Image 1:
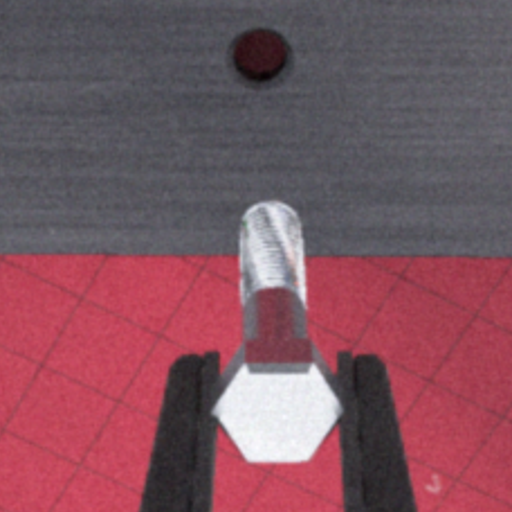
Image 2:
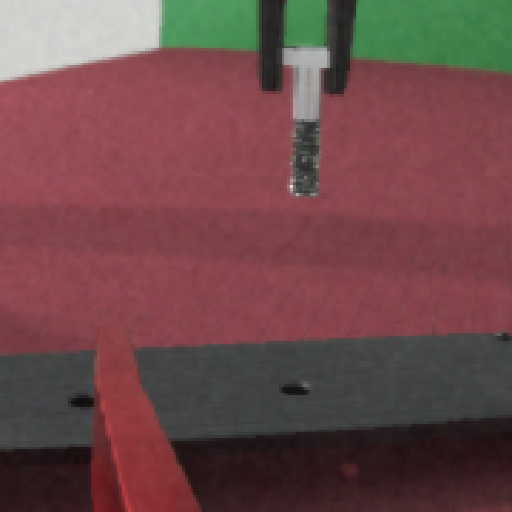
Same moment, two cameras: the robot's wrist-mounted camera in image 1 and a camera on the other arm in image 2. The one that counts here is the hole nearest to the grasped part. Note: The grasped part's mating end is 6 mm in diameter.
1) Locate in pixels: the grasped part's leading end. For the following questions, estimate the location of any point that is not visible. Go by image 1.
x=270, y=226
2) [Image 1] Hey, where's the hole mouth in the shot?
x=259, y=59
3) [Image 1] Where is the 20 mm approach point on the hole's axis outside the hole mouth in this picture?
x=259, y=125
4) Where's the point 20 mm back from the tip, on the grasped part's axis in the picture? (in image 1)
x=275, y=339
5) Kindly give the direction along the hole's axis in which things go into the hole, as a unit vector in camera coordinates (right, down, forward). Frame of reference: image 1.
[-0.01, -0.34, 0.94]
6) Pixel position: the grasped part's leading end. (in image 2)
x=303, y=195
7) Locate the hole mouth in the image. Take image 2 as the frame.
x=295, y=387
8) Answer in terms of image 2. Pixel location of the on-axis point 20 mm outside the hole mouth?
x=301, y=303
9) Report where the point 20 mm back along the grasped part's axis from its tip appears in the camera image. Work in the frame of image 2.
x=307, y=100
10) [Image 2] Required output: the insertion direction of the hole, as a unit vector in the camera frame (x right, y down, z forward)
[0.00, 0.93, 0.37]
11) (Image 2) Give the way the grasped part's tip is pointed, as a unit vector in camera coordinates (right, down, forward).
[0.01, 0.93, 0.36]
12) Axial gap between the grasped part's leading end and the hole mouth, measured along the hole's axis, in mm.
44.1 mm
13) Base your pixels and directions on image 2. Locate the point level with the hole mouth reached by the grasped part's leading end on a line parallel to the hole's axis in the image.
x=290, y=387
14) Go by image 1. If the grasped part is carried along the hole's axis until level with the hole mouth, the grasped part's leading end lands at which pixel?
x=268, y=59
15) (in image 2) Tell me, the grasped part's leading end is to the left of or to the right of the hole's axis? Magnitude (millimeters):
1.0 mm left
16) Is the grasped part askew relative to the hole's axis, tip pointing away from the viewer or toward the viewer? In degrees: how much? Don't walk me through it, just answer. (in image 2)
0°
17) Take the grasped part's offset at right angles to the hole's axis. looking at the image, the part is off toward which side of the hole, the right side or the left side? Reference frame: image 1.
the right side
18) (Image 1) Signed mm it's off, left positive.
-1.1 mm
